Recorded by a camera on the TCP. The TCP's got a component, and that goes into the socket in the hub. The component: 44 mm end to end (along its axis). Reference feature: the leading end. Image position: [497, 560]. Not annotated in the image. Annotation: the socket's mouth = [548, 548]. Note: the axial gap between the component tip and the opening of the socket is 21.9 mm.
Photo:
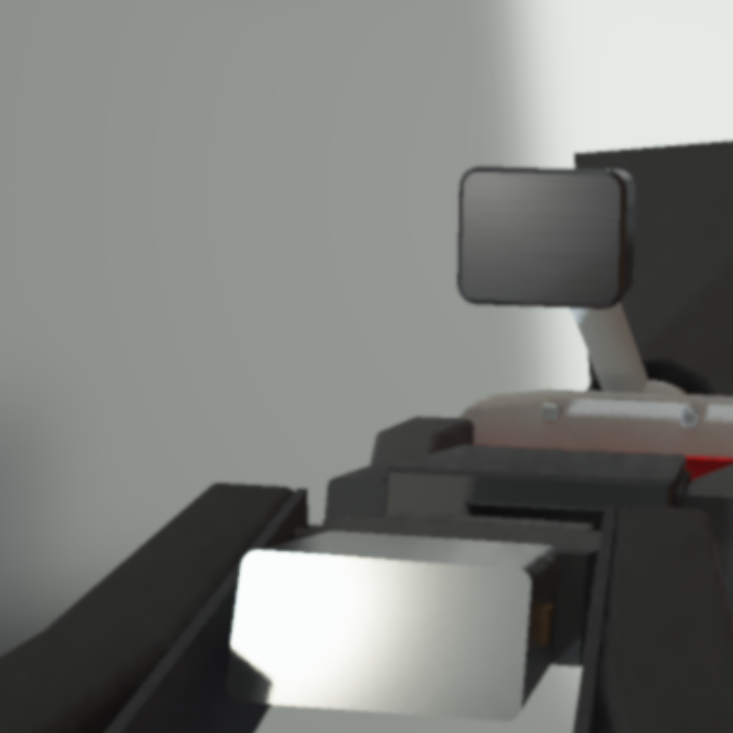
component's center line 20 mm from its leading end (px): [456, 586]
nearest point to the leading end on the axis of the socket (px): [515, 580]
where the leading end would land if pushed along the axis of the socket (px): [533, 531]
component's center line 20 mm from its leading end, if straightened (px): [451, 598]
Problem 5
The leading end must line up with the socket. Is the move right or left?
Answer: right
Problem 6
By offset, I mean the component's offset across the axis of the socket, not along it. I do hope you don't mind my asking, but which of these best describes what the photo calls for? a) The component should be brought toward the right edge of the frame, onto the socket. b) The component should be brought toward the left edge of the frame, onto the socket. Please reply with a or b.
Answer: a
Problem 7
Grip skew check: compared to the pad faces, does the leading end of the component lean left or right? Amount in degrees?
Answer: 2° right
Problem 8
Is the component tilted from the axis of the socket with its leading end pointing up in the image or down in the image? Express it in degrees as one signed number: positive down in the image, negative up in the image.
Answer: 3
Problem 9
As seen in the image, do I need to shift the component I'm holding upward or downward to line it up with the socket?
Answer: downward
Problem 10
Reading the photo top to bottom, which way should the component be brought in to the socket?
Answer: Toward the bottom
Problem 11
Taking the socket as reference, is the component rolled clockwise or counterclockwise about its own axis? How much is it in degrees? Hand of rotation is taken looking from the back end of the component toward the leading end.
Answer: 1° clockwise
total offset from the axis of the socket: 2.9 mm
